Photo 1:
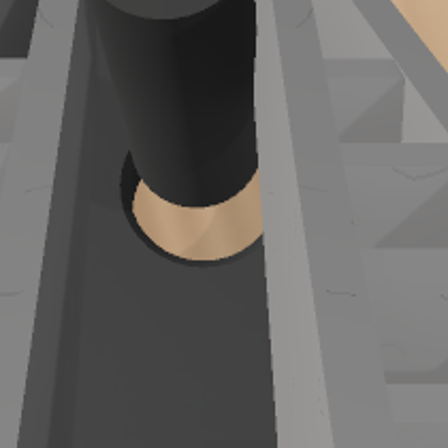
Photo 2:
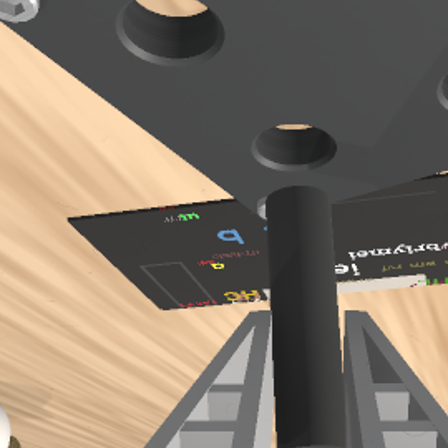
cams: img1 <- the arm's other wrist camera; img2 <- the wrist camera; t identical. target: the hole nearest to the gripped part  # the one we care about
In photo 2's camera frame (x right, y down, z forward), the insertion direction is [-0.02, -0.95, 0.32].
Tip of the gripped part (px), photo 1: (196, 144)
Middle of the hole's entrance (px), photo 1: (203, 185)
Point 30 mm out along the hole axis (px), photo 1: (201, 63)
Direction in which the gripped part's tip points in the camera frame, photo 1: [0.05, 0.38, 0.92]
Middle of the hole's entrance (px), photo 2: (293, 149)
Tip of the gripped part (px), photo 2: (297, 202)
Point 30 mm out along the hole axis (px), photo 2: (296, 320)
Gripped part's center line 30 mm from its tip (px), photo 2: (308, 380)
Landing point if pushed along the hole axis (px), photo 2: (296, 151)
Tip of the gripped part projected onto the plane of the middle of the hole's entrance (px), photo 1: (197, 178)
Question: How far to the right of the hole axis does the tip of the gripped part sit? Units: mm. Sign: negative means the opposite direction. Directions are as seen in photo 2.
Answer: 0.5
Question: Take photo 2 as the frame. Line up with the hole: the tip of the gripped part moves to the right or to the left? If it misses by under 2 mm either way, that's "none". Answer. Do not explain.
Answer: none
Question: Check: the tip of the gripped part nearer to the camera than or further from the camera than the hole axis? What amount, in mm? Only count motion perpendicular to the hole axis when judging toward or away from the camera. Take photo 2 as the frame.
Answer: Further, 0.6 mm
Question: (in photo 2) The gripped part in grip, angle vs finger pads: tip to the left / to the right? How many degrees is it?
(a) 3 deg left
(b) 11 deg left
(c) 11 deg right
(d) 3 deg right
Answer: a
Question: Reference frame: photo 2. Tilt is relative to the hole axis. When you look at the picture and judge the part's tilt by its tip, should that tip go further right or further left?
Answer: The tip should go further right.
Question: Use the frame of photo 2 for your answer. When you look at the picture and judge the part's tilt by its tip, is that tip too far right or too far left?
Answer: The tip is too far left.
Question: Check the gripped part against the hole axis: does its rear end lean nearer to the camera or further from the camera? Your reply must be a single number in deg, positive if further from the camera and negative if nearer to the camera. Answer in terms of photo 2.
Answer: 0
